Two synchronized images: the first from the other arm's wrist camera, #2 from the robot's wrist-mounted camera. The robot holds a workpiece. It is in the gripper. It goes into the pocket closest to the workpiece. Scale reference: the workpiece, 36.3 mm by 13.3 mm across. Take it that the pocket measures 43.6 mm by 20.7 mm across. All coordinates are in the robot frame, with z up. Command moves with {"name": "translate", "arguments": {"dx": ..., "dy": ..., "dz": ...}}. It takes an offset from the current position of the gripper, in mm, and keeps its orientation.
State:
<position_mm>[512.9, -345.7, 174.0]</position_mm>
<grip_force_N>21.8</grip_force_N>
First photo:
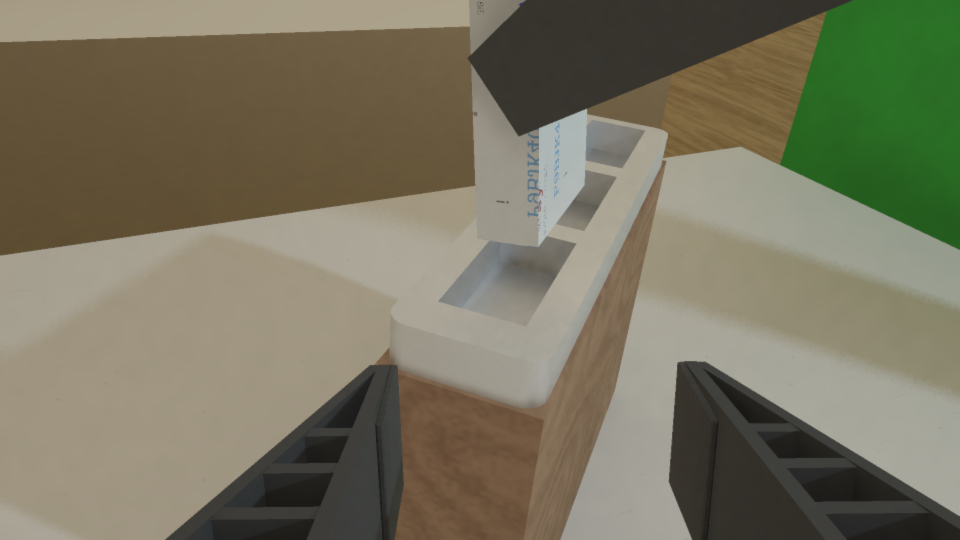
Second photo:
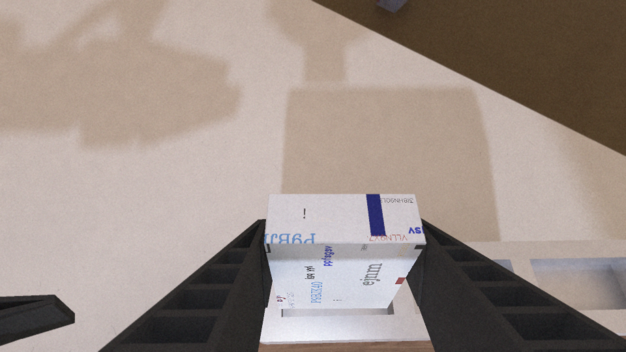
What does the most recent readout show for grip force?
21.8 N

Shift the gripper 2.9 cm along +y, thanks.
{"name": "translate", "arguments": {"dx": 0.0, "dy": 29.0, "dz": 0.0}}
